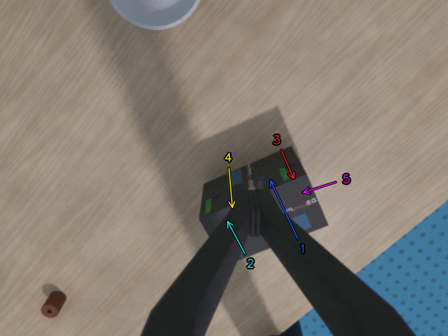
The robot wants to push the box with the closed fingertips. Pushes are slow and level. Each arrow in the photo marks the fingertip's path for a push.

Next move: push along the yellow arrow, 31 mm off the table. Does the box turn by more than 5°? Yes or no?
Yes
